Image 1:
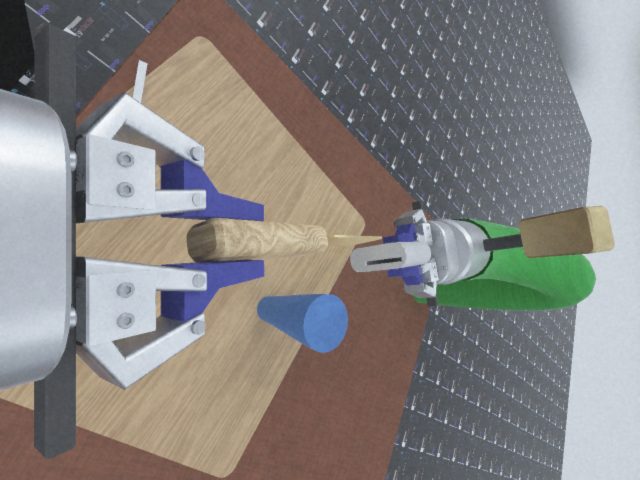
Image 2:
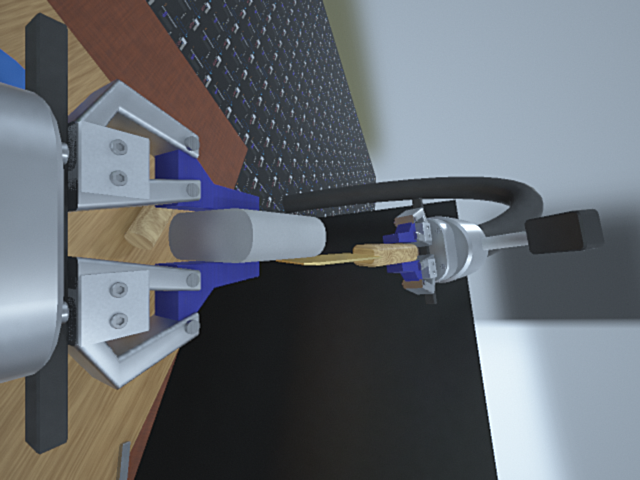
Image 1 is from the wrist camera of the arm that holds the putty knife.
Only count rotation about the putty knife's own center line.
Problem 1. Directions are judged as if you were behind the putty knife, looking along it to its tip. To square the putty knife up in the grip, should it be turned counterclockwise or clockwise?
clockwise
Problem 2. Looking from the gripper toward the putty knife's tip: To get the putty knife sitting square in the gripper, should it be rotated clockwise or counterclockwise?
clockwise
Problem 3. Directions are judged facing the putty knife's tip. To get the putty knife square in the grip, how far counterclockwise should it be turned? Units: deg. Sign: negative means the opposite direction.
11
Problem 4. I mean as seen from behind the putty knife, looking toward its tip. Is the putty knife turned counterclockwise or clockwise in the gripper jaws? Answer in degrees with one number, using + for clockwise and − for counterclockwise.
-11
